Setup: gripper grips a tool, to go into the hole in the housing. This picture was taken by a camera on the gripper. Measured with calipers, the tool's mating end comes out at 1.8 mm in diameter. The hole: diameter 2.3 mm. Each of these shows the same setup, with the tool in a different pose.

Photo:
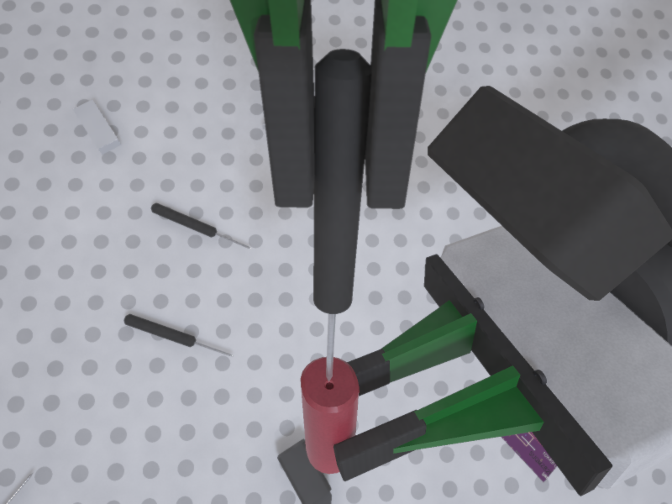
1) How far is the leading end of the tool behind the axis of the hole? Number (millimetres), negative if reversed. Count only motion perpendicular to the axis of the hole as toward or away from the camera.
-2.3
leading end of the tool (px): (328, 381)
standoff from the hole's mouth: 5.9 mm

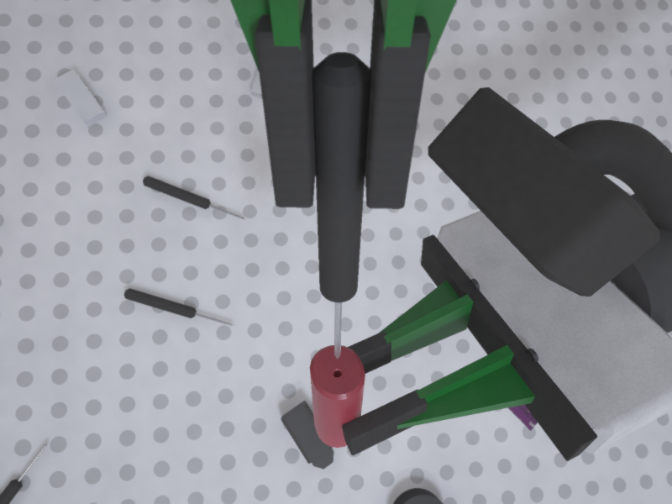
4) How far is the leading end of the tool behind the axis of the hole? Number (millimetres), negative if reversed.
-1.6
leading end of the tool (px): (337, 358)
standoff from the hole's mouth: 12.1 mm

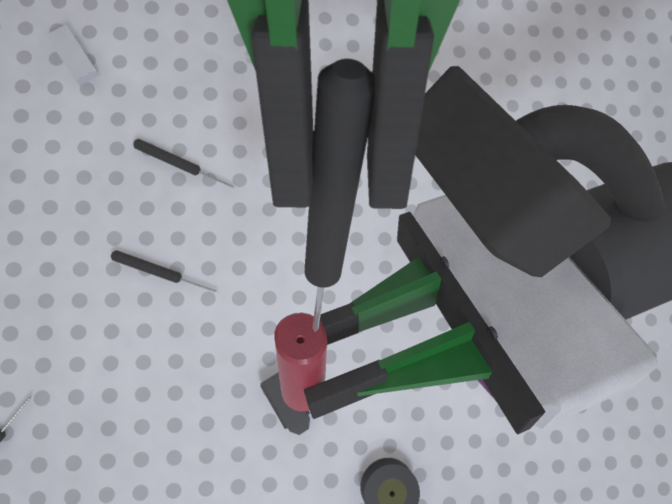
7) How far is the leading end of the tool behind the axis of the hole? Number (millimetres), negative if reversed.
-3.3
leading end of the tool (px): (315, 331)
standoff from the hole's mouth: 10.9 mm

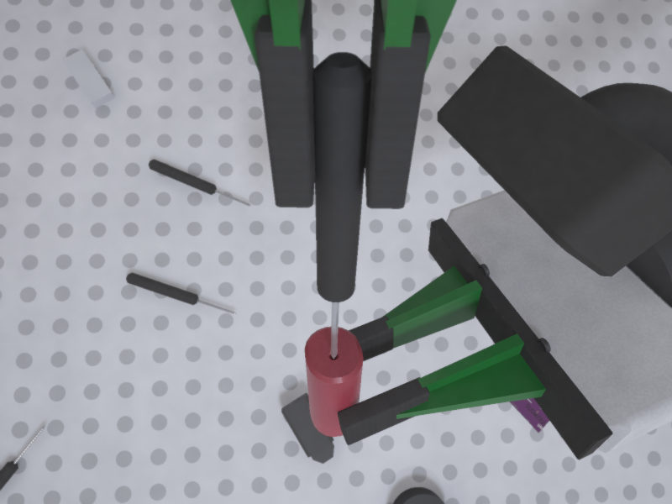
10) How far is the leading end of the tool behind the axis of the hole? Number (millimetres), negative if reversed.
-1.1
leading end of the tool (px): (333, 358)
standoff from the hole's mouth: 0.2 mm

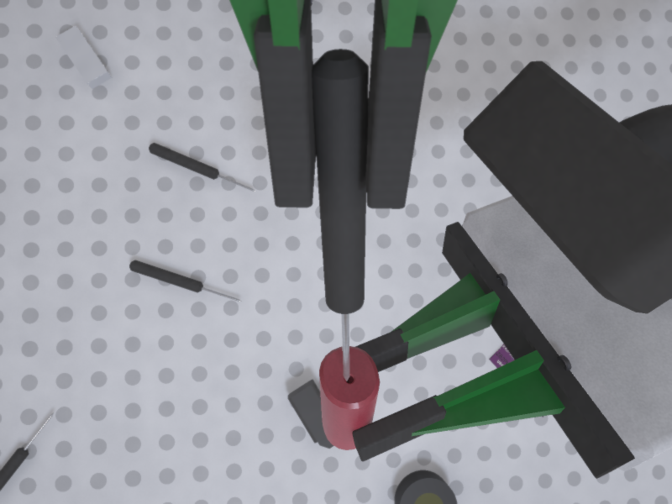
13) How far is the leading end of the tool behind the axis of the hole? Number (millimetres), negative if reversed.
-1.1
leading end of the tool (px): (346, 380)
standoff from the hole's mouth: 1.2 mm

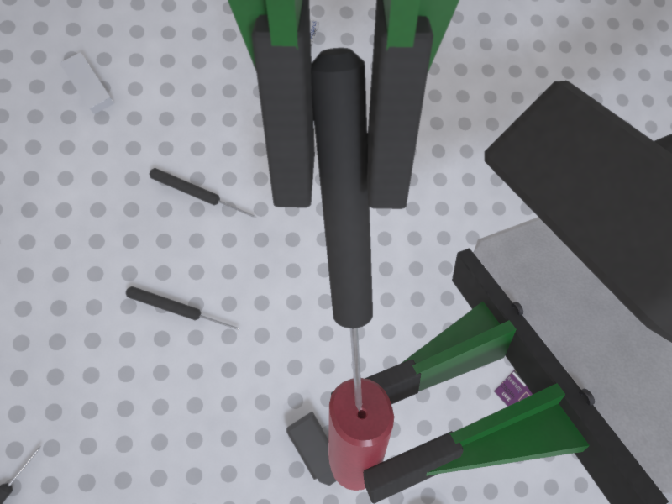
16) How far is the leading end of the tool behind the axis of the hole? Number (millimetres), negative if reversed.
0.4
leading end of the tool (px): (359, 410)
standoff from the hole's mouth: 0.7 mm
